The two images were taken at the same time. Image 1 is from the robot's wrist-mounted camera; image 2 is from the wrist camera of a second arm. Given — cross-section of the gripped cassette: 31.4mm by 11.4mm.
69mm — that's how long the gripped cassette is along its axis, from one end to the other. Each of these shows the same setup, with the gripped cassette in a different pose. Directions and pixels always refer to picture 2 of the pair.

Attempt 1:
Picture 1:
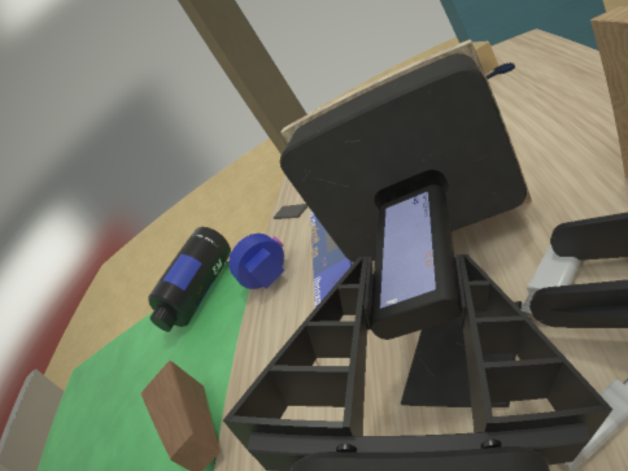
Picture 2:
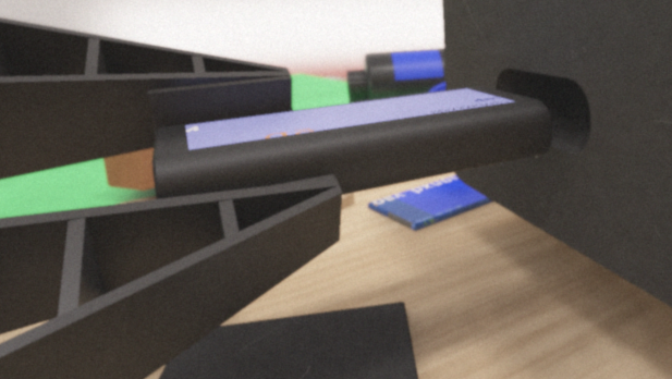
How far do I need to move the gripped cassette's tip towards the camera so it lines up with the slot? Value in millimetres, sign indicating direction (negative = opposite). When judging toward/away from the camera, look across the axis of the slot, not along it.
0

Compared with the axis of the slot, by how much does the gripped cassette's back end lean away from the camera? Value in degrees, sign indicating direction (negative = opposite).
0

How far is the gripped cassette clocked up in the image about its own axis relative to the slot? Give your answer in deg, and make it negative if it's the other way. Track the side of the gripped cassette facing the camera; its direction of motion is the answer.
0

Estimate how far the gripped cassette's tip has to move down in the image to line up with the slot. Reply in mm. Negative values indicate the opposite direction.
-1

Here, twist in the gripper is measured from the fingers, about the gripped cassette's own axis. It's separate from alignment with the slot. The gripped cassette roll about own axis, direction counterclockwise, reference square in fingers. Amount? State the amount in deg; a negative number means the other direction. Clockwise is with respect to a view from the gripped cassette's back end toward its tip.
24
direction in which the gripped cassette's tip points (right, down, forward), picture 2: [0.89, -0.12, 0.43]

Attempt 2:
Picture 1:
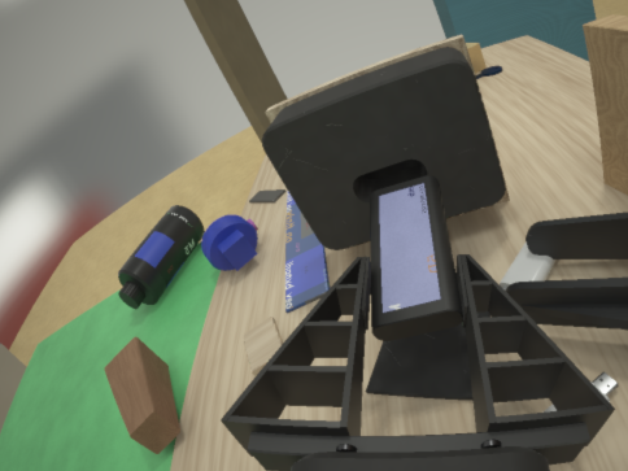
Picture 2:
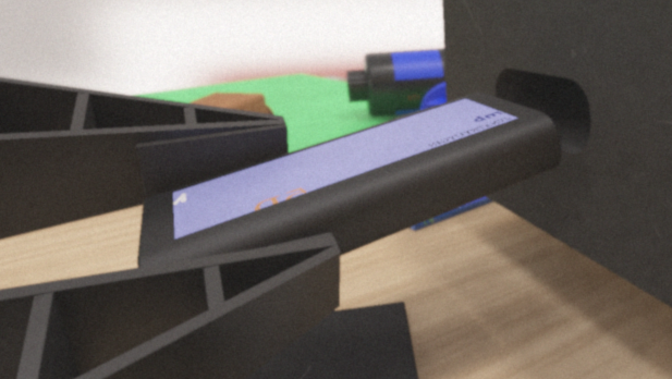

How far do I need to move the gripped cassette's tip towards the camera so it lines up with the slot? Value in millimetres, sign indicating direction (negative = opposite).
-6

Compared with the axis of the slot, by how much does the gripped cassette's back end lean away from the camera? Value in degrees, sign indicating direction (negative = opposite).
2

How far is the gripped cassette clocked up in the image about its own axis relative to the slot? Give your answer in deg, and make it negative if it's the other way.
-2

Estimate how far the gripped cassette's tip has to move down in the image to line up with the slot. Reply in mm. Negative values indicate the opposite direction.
-3

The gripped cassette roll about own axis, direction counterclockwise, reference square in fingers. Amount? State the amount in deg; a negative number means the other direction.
16
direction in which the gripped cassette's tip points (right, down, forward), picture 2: [0.88, -0.28, 0.39]

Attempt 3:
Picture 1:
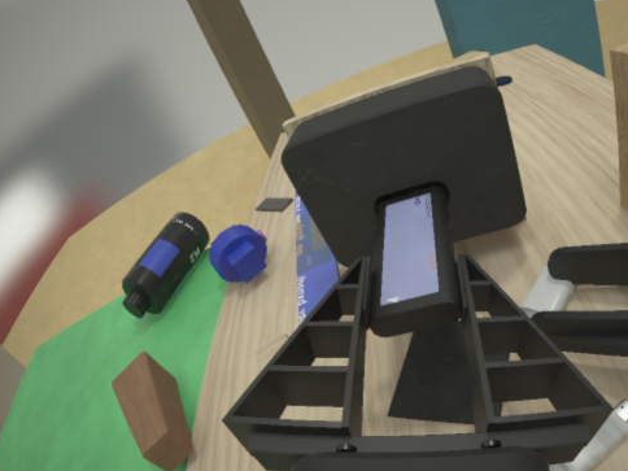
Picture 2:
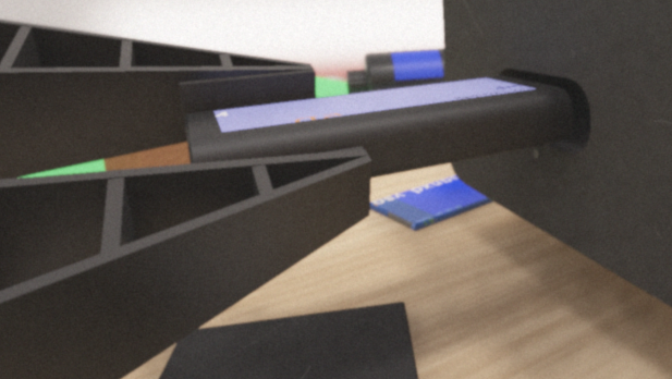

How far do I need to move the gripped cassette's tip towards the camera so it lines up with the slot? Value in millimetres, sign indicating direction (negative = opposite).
-1

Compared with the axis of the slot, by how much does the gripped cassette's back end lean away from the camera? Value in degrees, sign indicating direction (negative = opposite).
0

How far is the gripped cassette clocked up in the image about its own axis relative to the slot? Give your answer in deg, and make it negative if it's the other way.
0

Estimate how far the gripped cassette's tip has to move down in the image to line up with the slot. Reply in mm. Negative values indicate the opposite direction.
1

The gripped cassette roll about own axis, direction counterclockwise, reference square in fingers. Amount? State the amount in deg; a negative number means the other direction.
17
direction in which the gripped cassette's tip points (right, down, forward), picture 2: [0.90, -0.12, 0.42]

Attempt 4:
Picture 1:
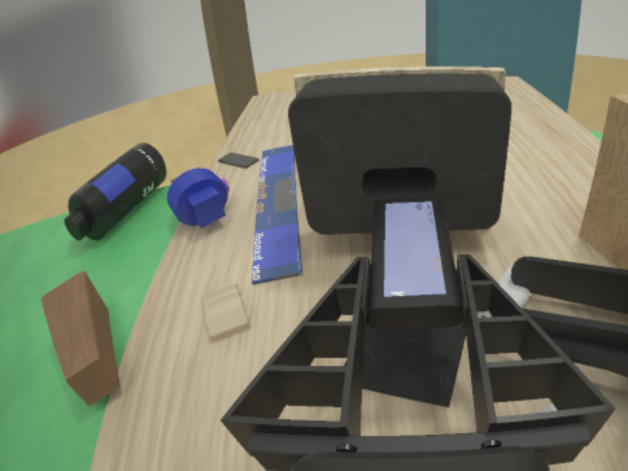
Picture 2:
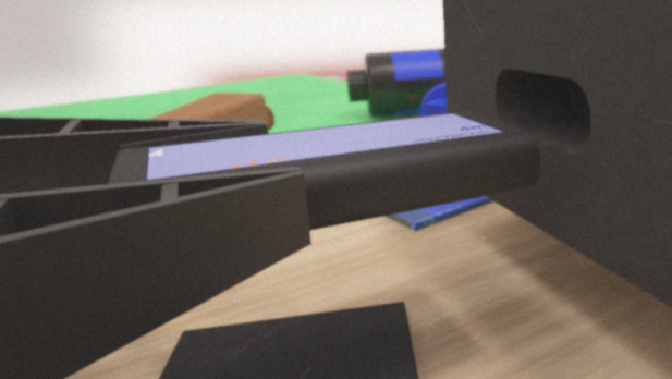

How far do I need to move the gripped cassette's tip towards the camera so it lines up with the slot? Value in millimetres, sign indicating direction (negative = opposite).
-2

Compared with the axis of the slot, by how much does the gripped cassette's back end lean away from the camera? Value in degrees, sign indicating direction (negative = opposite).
-2

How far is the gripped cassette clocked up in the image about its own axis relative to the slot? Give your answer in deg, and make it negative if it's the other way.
0

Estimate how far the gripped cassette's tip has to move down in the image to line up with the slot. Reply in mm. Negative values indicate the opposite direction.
-7

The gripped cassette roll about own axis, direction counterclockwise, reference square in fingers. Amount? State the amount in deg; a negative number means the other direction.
0
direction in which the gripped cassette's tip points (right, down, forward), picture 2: [0.89, -0.09, 0.45]
